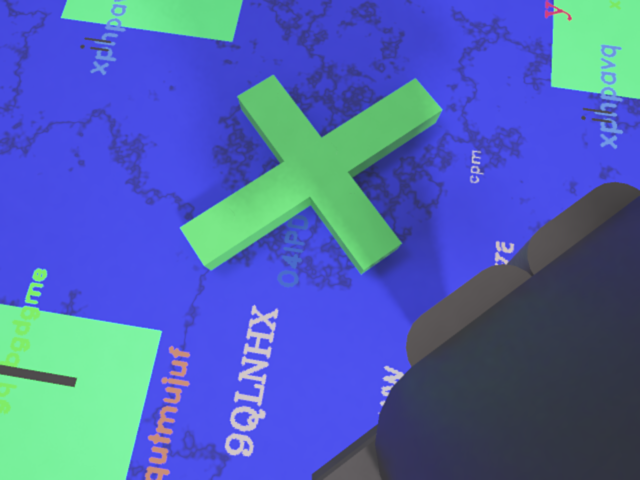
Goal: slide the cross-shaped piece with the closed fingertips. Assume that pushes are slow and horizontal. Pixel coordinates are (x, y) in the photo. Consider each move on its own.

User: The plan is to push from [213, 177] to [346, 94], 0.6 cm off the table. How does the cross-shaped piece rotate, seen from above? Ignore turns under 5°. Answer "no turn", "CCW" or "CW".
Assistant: CW

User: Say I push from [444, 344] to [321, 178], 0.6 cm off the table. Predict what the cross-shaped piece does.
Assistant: It slides along with almost no turn.

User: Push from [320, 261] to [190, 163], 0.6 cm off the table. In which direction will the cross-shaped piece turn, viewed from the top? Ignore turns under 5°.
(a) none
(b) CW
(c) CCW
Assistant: b

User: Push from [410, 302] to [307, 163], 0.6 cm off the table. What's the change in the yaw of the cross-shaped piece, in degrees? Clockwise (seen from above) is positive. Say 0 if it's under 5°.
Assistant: 0

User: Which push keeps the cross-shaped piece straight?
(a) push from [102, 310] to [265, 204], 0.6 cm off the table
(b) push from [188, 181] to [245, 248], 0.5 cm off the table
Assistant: (a)

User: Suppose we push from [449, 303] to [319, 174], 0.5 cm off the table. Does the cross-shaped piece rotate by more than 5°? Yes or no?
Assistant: No
